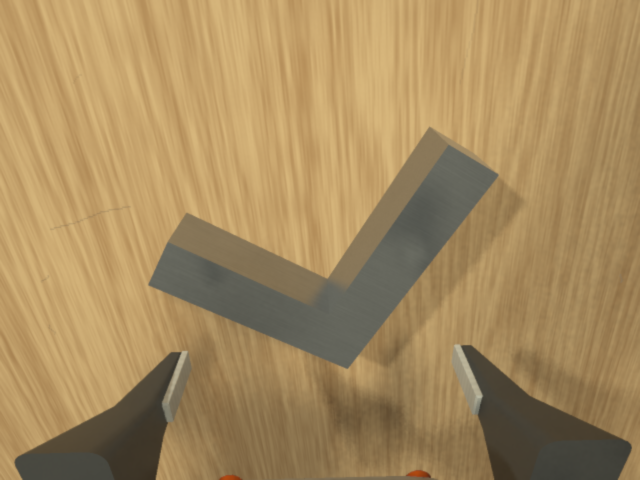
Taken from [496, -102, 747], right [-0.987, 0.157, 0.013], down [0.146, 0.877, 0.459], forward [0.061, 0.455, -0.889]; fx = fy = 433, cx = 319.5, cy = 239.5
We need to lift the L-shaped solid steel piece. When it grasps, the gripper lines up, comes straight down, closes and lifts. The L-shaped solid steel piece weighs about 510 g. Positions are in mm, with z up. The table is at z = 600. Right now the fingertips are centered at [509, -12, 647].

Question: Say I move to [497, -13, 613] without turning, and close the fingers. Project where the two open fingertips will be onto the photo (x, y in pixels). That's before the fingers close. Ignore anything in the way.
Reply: [244, 288] and [458, 283]

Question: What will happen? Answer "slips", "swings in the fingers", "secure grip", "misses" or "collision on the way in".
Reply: collision on the way in
